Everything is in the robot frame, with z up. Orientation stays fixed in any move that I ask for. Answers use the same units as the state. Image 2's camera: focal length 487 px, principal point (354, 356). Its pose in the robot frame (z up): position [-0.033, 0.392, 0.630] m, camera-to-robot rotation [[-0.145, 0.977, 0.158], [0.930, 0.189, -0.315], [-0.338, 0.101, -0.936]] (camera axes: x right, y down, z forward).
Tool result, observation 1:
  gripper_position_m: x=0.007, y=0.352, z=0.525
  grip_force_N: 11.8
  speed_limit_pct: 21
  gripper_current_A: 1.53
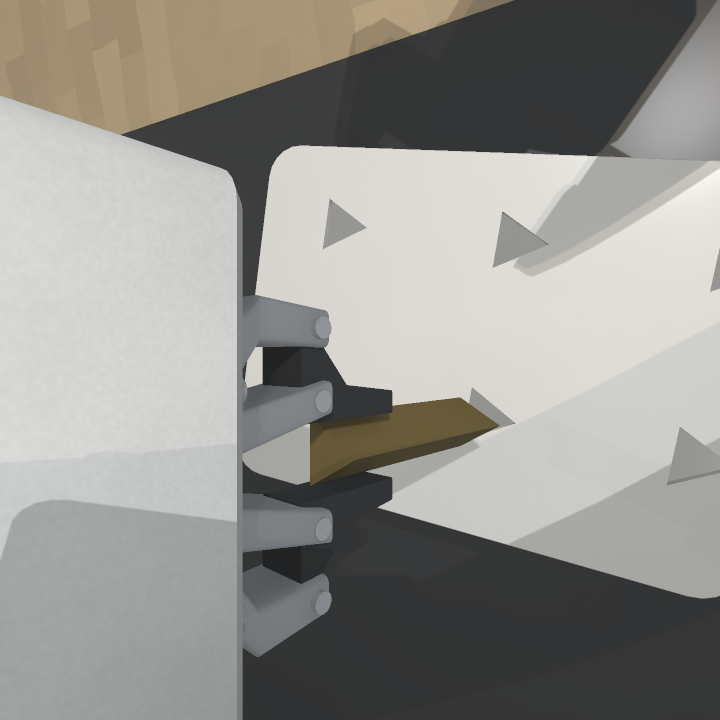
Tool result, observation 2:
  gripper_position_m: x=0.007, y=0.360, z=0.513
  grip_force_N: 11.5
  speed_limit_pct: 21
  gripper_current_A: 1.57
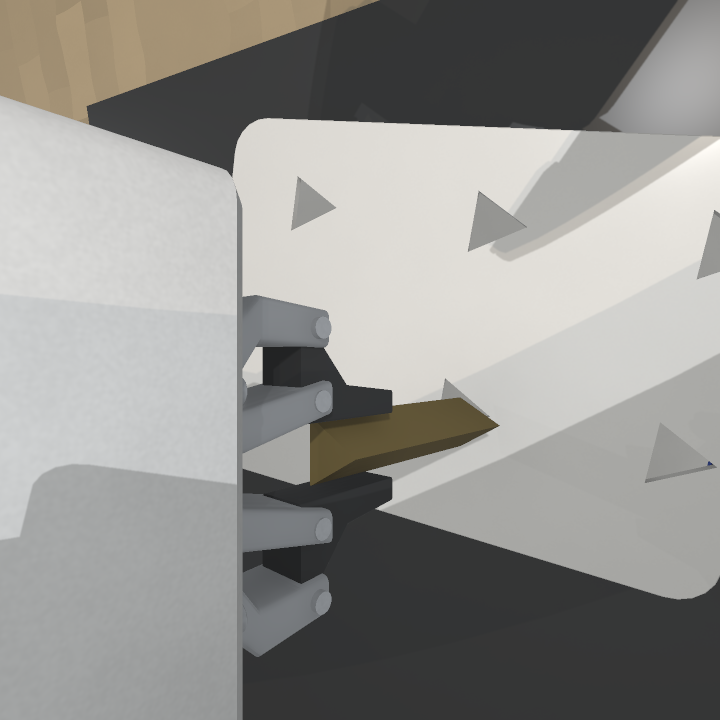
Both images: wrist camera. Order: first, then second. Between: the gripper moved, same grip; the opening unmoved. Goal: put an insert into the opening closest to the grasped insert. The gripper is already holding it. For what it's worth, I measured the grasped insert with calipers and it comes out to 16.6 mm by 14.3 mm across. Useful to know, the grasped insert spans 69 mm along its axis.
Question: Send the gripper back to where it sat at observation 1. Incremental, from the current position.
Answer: x=0.000, y=-0.008, z=0.012
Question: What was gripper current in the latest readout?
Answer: 1.57 A
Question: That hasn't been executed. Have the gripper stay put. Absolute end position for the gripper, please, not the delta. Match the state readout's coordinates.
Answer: x=0.007, y=0.360, z=0.513
